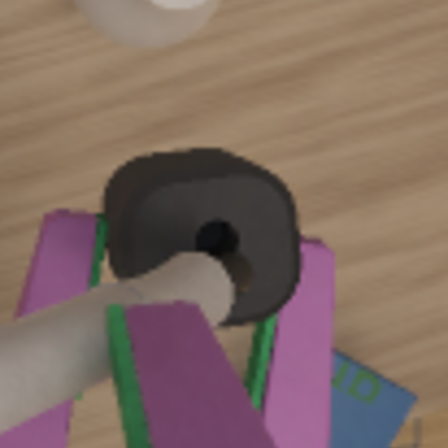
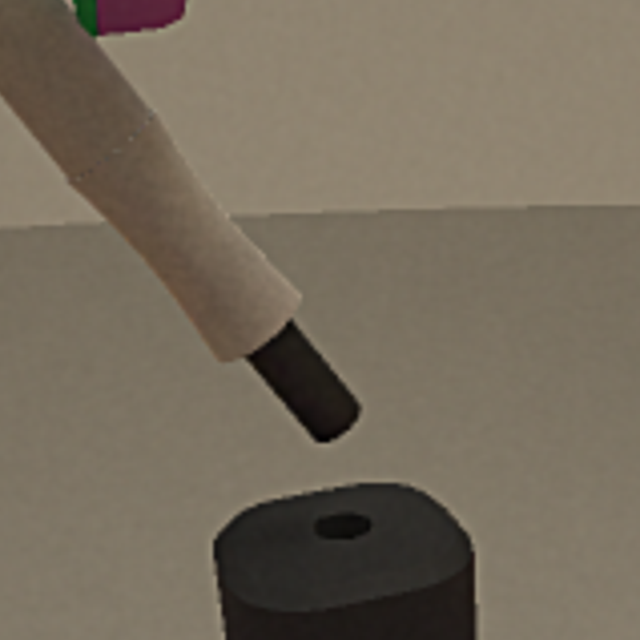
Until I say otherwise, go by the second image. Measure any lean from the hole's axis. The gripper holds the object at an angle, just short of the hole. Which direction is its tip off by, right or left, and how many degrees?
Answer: Right, 32 degrees
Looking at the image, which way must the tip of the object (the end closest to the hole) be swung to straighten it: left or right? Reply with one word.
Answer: left
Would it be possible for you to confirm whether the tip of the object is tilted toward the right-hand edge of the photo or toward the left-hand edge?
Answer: It is tilted toward the right-hand edge.
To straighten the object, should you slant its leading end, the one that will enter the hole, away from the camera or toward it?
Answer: toward
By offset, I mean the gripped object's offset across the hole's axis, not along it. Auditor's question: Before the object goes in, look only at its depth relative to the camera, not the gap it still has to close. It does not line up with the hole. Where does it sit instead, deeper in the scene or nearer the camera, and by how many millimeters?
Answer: Nearer the camera, 2.2 mm
